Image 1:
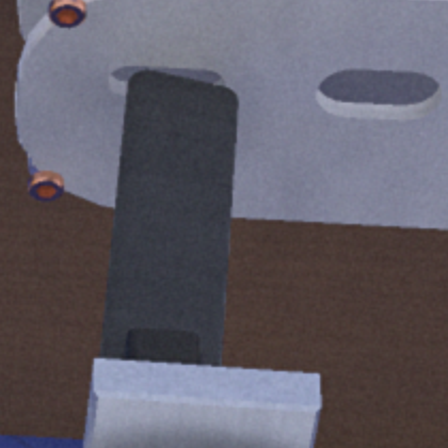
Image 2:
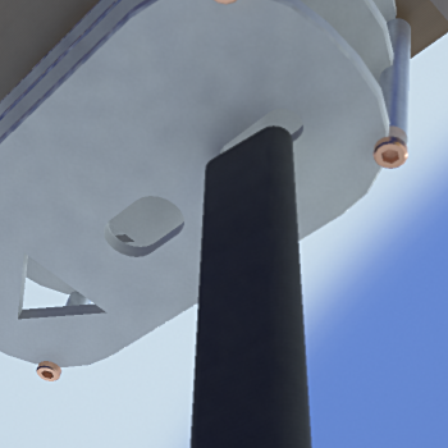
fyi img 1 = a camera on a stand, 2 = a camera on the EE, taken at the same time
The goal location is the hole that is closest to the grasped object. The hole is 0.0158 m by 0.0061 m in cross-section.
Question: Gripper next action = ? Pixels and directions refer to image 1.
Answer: Swing the grasped object's back end 3 deg to the right and 9 deg away from the viewer, pivoting on its tip. Turn it 8 deg anticlockwise, as seen from its back end. Move the grasped object 2.2 mm to the left. Then push it straight in.
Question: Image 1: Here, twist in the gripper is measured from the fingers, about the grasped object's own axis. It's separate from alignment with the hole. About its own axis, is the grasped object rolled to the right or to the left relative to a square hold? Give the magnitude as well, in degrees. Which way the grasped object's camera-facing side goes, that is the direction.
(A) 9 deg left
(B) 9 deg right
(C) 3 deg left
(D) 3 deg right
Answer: B
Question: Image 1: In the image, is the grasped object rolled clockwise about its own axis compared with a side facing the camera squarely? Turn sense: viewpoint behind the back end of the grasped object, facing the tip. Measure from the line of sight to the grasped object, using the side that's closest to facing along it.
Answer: yes
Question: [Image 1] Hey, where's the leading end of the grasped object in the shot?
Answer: [182, 94]
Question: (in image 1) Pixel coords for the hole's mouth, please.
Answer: [166, 83]
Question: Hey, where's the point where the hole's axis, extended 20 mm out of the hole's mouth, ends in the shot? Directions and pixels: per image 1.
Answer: [167, 193]
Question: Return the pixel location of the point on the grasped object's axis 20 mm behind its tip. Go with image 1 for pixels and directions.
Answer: [175, 188]
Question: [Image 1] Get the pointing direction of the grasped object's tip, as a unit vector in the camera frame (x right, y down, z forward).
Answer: [0.15, -0.69, 0.71]
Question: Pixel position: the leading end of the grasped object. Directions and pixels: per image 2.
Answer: [248, 155]
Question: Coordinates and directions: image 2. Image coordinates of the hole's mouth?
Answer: [260, 142]
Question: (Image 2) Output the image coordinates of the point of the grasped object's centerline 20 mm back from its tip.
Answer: [248, 249]
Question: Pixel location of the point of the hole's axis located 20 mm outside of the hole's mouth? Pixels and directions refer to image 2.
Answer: [238, 227]
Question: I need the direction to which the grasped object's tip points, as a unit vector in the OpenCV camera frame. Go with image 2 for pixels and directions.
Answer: [-0.02, -0.71, 0.70]
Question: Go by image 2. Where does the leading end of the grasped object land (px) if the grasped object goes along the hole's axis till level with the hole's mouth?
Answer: [249, 149]
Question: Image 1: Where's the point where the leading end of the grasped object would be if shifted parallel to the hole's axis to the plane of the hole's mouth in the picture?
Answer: [182, 84]
